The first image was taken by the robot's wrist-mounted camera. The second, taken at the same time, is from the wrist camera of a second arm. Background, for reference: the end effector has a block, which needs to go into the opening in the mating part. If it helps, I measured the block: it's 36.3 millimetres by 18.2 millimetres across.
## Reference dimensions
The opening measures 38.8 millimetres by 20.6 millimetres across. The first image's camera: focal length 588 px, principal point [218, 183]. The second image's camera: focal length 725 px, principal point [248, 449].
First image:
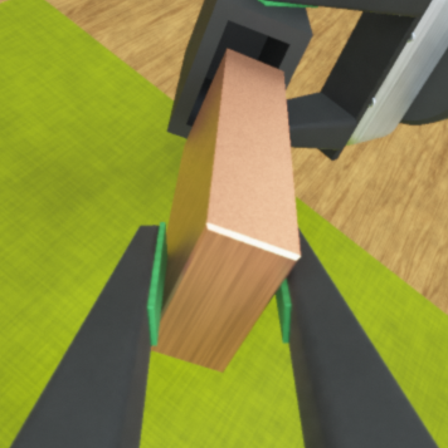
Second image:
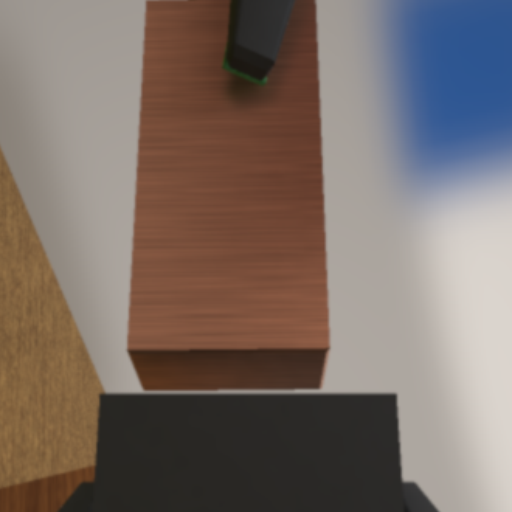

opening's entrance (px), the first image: [235, 86]
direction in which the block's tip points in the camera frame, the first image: [0.05, -0.56, 0.83]
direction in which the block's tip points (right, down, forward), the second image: [0.00, 0.95, -0.31]
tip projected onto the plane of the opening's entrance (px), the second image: [230, 423]
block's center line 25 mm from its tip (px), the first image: [228, 150]

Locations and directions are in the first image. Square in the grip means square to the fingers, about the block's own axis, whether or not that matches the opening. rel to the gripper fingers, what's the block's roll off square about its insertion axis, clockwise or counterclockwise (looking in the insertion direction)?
clockwise

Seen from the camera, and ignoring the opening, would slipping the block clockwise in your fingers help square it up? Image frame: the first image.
No
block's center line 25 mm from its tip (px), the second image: [231, 258]

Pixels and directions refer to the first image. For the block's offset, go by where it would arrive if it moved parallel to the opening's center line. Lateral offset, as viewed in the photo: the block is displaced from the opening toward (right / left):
Left

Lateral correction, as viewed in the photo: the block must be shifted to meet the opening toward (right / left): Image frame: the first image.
Right

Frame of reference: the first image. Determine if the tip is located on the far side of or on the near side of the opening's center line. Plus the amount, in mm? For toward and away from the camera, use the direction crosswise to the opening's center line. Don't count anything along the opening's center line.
3.2 mm to the far side

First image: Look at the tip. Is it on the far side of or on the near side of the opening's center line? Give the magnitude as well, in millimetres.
3.2 mm to the far side
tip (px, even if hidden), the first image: [231, 109]
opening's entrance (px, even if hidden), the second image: [248, 424]

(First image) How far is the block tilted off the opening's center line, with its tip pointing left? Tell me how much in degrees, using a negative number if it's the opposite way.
-1
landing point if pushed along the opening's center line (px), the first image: [232, 95]

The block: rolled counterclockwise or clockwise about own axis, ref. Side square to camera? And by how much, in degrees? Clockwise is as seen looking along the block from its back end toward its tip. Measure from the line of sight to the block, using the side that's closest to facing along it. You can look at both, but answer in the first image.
19° clockwise
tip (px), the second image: [230, 373]
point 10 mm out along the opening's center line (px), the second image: [248, 374]
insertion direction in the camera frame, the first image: [0.04, -0.57, 0.82]

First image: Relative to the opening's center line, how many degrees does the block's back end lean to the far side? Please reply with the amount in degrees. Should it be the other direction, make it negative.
0
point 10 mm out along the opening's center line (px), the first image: [235, 100]
